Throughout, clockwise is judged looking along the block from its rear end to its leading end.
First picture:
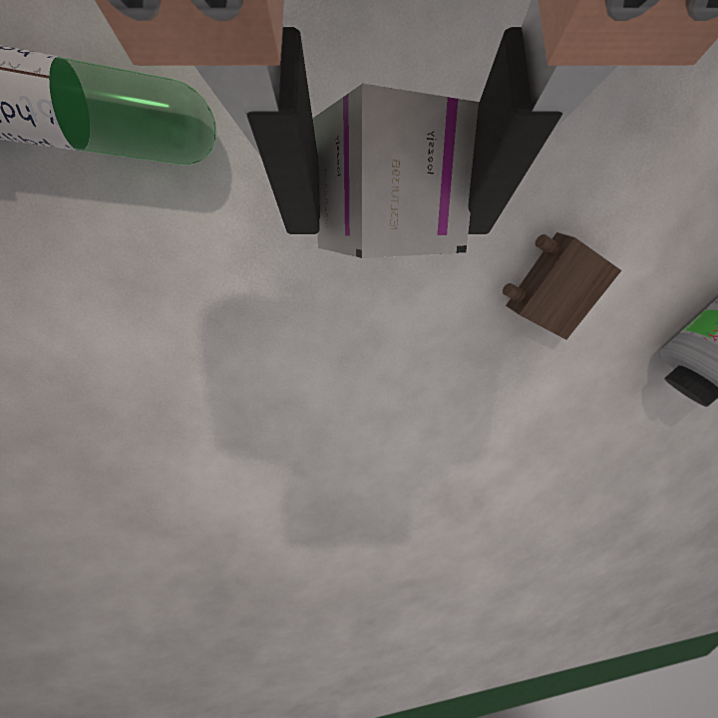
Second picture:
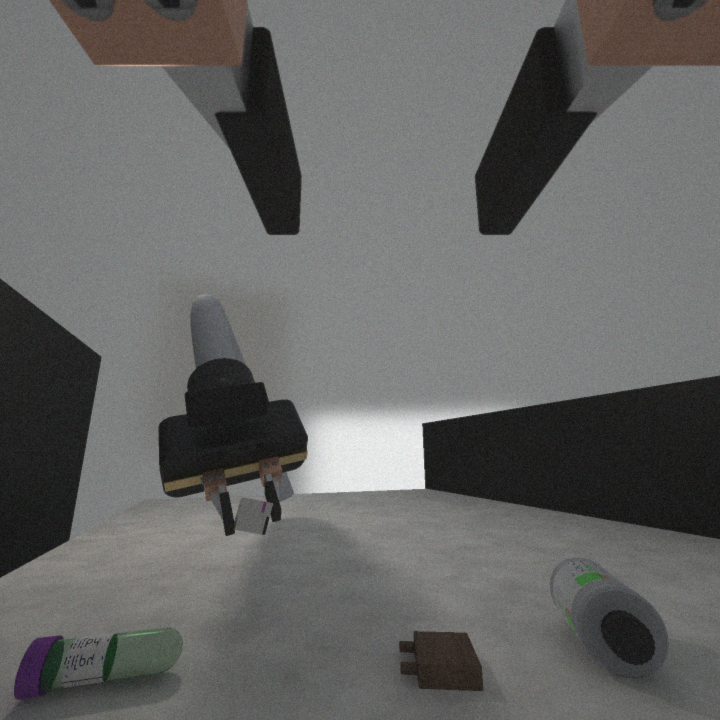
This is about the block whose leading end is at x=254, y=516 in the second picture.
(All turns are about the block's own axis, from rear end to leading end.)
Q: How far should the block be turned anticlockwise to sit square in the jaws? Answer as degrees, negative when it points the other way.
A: -25
